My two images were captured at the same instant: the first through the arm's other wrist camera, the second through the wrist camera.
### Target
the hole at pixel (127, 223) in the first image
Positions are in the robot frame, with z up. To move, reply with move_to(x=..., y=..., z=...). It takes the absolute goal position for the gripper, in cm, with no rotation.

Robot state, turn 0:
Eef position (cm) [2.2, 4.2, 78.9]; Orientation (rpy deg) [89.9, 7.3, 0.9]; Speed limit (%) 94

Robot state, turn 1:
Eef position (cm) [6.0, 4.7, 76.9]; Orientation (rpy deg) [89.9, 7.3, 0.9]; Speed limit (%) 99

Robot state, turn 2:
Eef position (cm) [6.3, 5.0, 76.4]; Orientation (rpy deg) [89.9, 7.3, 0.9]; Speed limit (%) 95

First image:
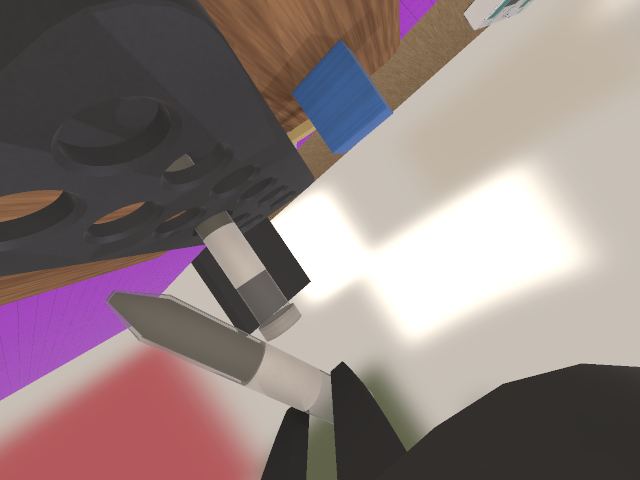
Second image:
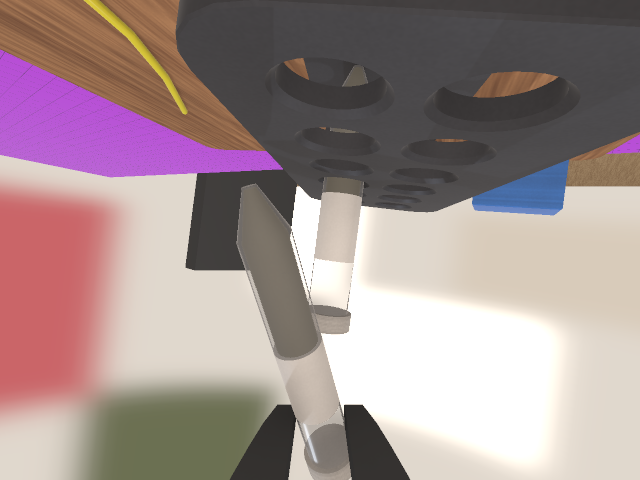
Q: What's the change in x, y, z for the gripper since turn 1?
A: [0.3, 0.3, -0.5]

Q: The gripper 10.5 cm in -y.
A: move_to(x=6.3, y=-5.5, z=76.4)

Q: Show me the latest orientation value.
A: [89.9, 7.3, 0.9]
